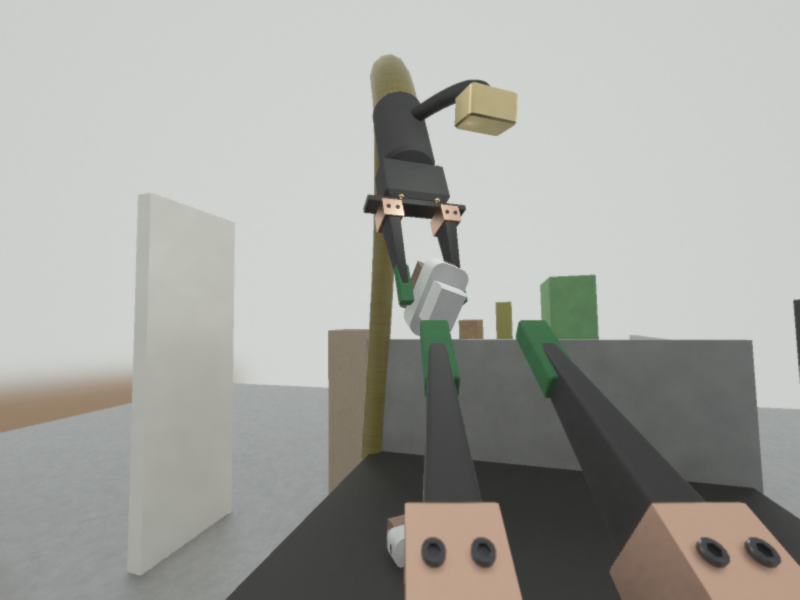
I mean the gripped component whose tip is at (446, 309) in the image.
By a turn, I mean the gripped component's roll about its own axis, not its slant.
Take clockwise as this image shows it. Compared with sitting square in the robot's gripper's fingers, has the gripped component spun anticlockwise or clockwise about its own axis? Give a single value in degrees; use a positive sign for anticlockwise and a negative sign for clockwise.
-16

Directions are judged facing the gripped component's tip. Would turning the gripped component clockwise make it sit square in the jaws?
no
